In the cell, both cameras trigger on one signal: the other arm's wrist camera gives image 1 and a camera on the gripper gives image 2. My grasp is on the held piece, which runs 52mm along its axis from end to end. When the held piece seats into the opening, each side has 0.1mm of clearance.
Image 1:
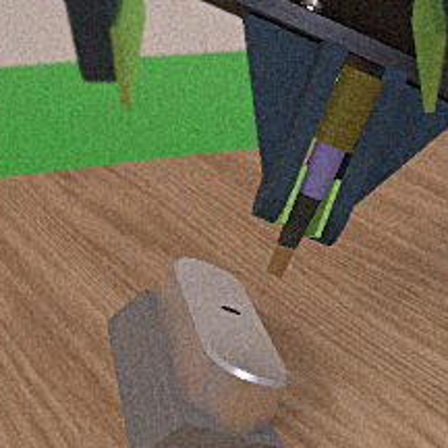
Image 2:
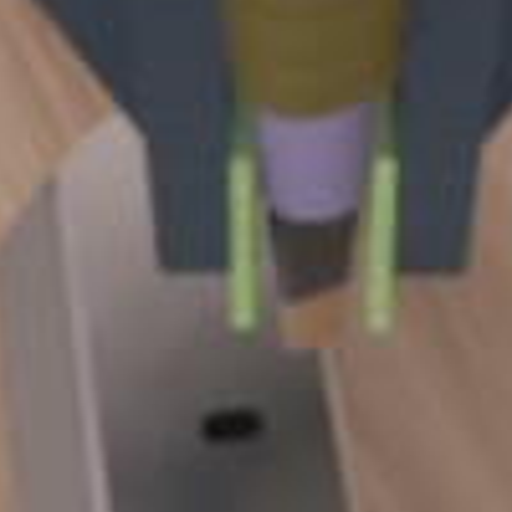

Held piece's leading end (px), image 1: (273, 273)
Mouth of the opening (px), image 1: (230, 310)
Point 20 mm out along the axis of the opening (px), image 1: (263, 235)
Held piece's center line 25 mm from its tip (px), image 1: (316, 178)
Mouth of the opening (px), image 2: (231, 425)
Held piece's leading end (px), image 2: (313, 332)
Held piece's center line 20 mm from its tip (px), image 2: (313, 181)
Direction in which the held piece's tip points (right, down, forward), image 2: [-0.02, 0.44, 0.90]
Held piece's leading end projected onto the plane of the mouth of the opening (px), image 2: (313, 405)
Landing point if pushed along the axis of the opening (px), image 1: (254, 316)

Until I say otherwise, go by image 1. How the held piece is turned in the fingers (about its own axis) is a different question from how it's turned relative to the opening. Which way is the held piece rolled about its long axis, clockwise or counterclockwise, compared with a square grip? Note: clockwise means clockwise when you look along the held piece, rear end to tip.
Counterclockwise

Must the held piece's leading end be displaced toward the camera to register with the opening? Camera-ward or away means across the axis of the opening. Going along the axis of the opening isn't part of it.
Yes
